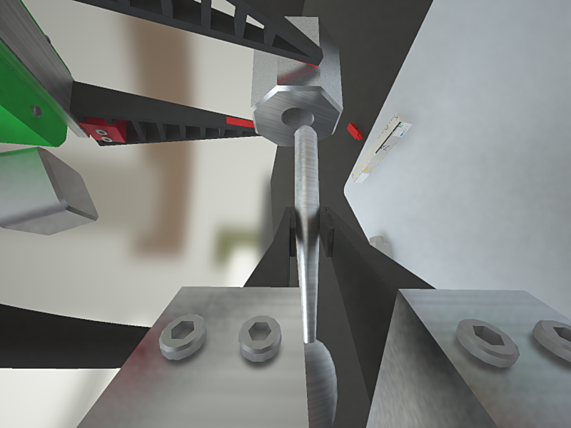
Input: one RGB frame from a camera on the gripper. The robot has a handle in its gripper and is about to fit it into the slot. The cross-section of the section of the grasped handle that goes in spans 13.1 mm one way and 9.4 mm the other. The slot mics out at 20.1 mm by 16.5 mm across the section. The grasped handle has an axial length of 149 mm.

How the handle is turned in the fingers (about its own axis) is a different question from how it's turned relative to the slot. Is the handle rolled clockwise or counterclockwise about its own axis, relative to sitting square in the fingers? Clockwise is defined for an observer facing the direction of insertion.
clockwise
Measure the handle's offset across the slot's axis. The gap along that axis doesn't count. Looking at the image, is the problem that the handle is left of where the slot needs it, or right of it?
It's right of it.
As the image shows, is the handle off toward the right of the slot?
Yes
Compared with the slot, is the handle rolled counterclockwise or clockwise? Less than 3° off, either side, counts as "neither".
neither
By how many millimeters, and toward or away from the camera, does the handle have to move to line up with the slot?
3.6 mm away from the camera.
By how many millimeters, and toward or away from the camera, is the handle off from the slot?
3.6 mm toward the camera.
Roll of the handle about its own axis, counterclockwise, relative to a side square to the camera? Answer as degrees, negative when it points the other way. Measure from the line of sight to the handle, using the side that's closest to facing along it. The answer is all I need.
-29.7
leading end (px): [305, 128]
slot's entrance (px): [297, 118]
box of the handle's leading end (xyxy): [299, 125, 312, 132]
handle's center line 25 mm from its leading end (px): [306, 169]
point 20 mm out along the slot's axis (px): [297, 148]
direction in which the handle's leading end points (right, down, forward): [0.01, -0.97, 0.23]
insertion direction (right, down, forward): [0.01, -0.97, 0.23]
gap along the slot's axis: 0.99 cm
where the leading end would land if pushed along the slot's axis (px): [305, 114]
